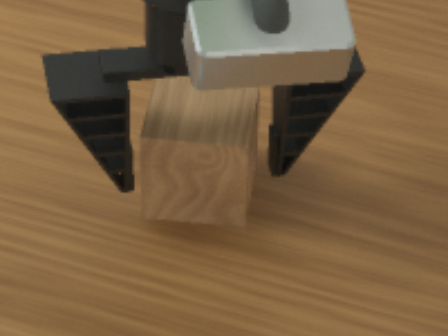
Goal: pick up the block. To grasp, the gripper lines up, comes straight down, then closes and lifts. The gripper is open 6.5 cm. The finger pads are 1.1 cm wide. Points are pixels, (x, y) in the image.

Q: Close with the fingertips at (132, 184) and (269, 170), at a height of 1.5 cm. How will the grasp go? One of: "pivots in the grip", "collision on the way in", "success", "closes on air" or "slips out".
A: success
